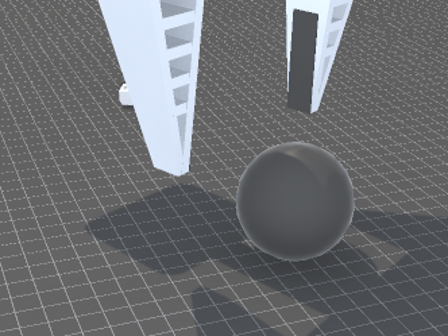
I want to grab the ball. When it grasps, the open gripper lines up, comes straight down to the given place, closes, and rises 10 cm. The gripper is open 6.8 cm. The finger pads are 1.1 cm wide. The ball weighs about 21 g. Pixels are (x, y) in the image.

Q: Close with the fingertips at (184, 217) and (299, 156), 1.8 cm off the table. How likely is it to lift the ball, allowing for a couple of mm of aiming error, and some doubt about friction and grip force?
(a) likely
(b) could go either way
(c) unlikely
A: c
